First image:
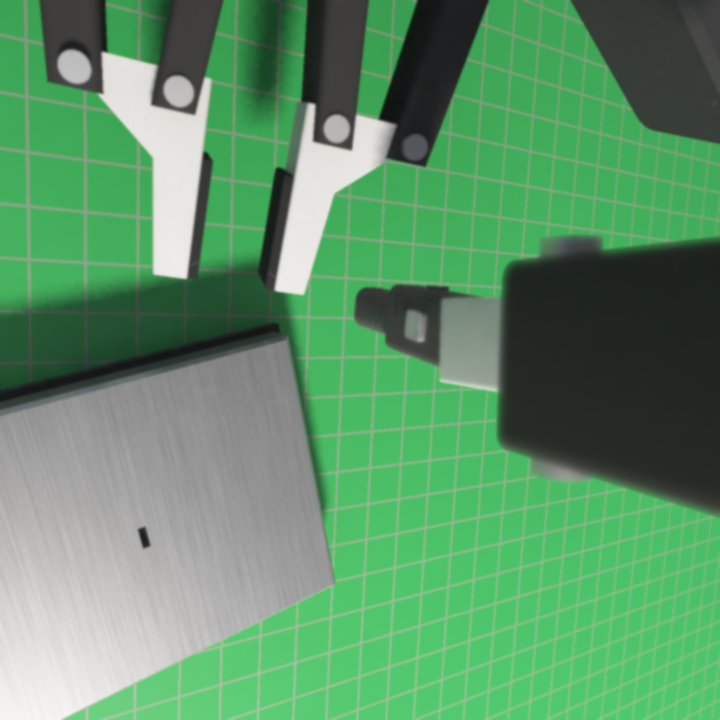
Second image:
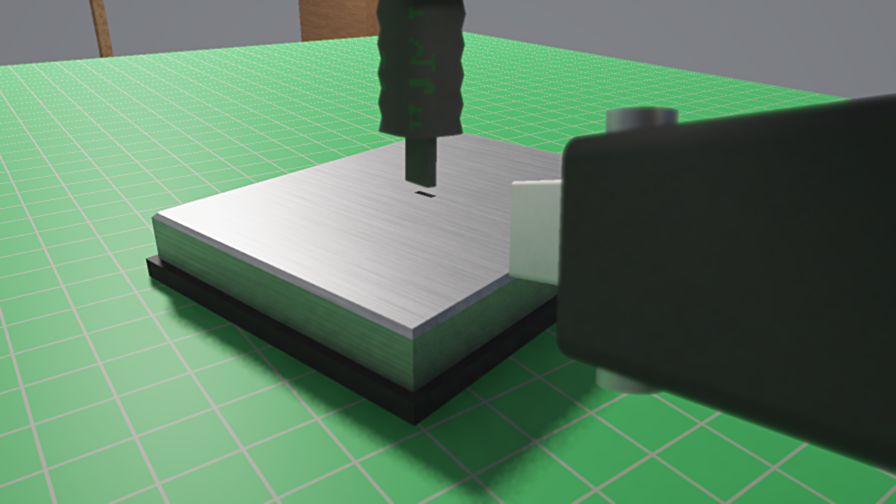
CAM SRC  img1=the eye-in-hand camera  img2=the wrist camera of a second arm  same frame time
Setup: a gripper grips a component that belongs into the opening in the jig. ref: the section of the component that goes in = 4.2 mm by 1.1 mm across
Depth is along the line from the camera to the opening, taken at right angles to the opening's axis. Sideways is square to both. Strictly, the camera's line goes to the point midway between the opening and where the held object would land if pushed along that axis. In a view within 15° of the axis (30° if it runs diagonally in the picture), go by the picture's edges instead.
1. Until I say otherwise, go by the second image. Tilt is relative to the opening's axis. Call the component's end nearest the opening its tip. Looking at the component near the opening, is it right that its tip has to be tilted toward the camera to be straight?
No
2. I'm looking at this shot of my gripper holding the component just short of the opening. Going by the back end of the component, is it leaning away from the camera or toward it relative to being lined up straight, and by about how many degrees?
Away from the camera, 6°
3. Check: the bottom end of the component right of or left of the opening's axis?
Left
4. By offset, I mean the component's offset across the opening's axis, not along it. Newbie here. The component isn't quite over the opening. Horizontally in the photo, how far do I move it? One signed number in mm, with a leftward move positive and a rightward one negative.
-1 mm
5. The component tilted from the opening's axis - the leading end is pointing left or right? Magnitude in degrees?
0 degrees
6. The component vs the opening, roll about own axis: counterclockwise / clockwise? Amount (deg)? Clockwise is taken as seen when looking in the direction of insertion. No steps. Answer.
14 degrees clockwise
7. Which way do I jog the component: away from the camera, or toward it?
away
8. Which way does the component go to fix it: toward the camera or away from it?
Away from the camera, 64 mm.
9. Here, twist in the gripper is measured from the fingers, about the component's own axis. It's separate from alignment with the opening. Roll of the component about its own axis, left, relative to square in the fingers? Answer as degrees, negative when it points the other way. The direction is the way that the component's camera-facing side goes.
0
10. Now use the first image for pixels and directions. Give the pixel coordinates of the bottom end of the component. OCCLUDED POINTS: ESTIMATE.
(359, 303)
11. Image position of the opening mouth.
(144, 537)
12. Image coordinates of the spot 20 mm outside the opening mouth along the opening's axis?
(166, 576)
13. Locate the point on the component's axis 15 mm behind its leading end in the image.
(396, 314)
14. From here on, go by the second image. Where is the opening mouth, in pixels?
(425, 194)
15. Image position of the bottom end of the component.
(420, 183)
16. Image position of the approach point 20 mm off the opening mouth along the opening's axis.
(424, 96)
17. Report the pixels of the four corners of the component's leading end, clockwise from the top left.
(405, 180), (413, 179), (436, 187), (427, 188)
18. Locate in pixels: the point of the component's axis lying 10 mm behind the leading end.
(420, 86)
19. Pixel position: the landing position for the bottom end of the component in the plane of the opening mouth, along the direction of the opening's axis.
(421, 374)
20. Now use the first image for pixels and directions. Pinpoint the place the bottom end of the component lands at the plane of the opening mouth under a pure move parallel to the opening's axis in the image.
(307, 299)
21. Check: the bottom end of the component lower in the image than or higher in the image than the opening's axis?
Higher
